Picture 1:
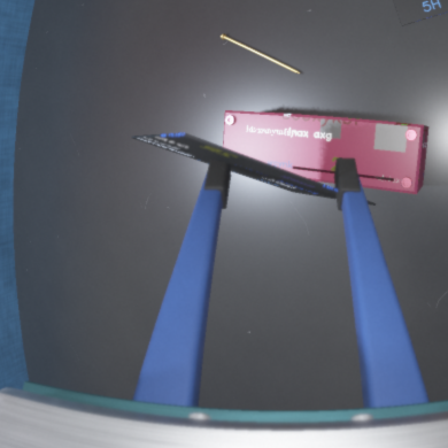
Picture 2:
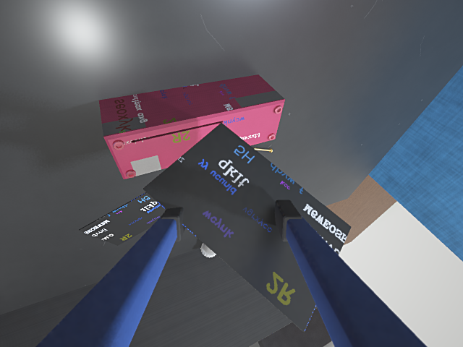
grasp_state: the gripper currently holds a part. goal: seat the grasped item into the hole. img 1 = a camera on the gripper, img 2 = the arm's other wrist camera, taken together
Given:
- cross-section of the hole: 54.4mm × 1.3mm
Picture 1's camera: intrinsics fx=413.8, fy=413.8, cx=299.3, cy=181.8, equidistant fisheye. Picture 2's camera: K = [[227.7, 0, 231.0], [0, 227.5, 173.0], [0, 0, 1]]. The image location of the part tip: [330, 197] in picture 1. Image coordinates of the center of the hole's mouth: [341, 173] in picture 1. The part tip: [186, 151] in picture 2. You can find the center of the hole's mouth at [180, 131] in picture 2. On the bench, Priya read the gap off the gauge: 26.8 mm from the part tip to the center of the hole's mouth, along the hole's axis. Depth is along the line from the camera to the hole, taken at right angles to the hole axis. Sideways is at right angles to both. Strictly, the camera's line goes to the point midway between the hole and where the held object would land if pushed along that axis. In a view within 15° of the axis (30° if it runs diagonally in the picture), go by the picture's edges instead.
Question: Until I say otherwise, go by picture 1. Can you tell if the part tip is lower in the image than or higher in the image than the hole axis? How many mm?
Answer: lower, 8.8 mm

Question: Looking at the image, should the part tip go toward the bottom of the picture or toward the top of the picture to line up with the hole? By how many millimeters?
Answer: up, 8.8 mm

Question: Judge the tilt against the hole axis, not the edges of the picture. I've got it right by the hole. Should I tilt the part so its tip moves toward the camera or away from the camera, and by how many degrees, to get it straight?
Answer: Tip away from the camera, 20°

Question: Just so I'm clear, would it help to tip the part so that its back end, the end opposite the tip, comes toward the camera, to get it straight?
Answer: Yes

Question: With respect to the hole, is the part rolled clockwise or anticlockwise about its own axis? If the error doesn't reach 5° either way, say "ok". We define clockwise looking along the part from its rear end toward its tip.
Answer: ok

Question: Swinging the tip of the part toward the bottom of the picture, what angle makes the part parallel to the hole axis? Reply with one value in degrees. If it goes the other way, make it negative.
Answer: -29

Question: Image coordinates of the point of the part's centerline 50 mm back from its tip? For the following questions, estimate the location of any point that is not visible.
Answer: [239, 165]

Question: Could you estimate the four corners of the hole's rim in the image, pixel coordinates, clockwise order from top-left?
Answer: [294, 166], [392, 178], [391, 180], [294, 168]

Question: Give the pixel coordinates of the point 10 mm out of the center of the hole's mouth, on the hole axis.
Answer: [336, 175]

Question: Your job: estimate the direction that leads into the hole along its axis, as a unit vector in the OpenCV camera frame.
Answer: [0.37, -0.11, 0.92]

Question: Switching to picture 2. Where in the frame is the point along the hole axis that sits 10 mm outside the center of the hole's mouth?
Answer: [184, 141]

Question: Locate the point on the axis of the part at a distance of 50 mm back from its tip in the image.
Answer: [267, 219]

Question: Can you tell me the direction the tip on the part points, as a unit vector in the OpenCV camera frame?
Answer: [-0.76, -0.64, 0.11]

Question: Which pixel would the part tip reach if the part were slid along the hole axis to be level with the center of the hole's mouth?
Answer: [172, 120]

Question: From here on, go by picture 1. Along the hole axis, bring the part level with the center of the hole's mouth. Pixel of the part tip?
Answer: [346, 189]

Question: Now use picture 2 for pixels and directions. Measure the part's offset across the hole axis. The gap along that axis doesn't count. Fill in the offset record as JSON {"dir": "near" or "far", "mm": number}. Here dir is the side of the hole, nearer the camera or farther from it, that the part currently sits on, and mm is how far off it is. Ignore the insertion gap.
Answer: {"dir": "near", "mm": 8.7}

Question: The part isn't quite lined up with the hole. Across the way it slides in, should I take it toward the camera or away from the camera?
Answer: away

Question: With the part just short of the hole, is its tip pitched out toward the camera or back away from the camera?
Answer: Out toward the camera

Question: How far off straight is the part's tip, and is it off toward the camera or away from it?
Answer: 26°, toward the camera
